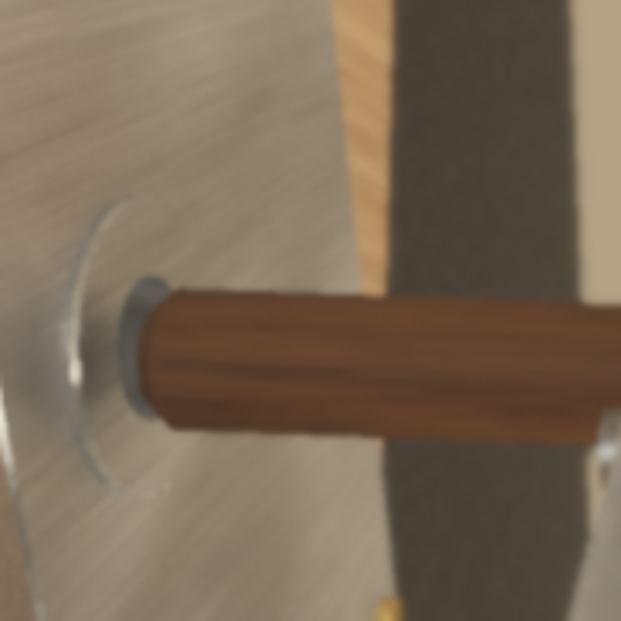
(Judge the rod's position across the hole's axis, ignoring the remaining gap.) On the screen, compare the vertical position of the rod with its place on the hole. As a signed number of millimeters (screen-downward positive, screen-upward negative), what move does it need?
-0.9 mm

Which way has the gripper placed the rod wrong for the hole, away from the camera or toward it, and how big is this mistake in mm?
Toward the camera, 4.7 mm.

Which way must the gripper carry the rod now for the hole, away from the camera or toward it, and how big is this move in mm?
Away from the camera, 4.7 mm.
